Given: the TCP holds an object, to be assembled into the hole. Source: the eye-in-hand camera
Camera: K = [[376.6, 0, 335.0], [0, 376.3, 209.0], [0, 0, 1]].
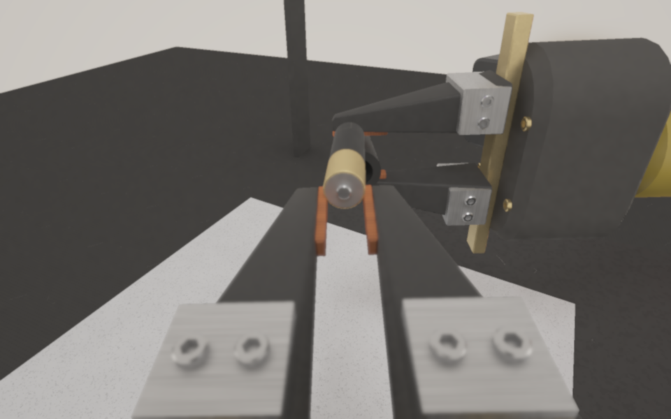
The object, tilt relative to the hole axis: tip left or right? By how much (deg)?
right, 6 deg

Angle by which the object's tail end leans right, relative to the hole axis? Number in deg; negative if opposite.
-6

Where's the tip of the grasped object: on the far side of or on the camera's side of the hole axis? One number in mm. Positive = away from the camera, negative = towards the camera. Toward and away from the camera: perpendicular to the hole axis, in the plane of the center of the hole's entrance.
-17.3

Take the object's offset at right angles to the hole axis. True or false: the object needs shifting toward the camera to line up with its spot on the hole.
False

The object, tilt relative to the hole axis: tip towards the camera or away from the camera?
away

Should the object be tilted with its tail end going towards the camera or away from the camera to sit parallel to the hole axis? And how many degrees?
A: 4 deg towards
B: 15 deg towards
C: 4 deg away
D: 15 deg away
C

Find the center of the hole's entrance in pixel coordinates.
[358, 172]

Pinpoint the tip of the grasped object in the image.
[349, 136]

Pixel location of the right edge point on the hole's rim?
[372, 169]

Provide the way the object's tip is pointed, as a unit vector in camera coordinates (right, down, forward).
[0.06, -0.47, 0.88]

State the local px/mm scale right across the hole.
2.6

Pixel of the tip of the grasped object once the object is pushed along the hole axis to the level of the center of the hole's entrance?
[348, 131]
